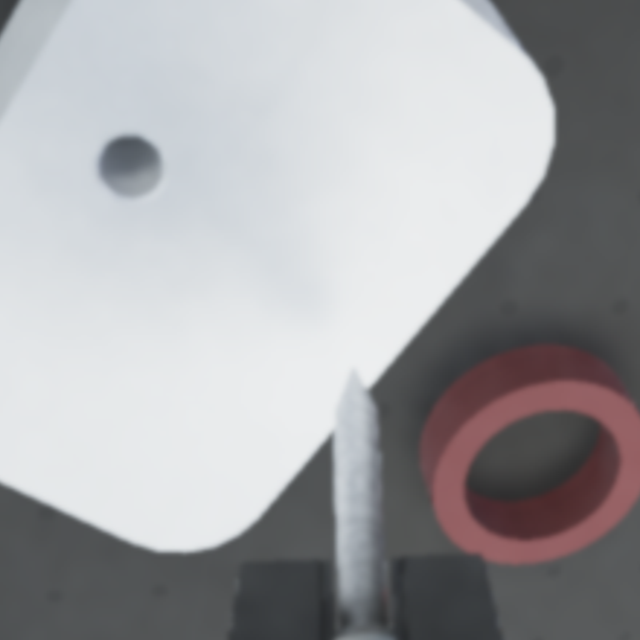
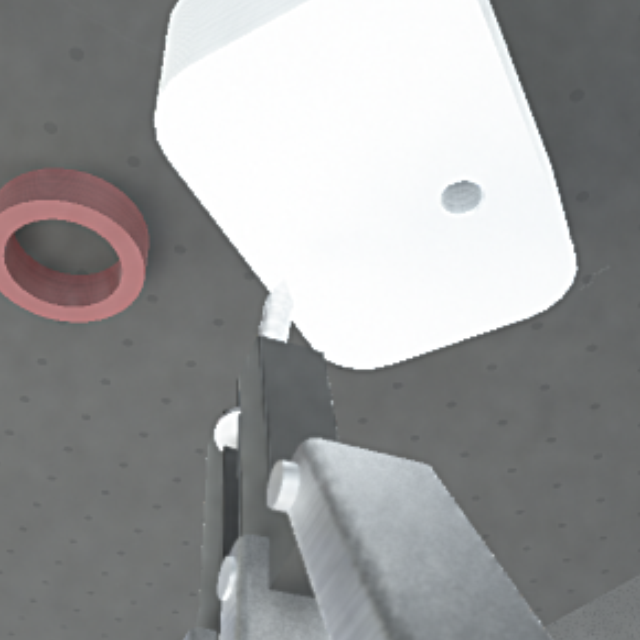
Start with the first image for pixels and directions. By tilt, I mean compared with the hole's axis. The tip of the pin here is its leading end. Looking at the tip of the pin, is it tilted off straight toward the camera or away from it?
Toward

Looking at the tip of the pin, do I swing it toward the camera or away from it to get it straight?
Away

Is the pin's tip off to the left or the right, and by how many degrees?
The right, 9°

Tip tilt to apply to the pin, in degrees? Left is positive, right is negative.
+9°

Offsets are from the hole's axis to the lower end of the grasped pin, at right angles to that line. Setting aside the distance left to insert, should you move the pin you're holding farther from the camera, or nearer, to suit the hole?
Nearer

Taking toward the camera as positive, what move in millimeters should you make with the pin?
24 mm

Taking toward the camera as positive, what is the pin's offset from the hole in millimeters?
-24 mm

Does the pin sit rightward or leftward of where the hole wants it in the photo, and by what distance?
Rightward, 18 mm
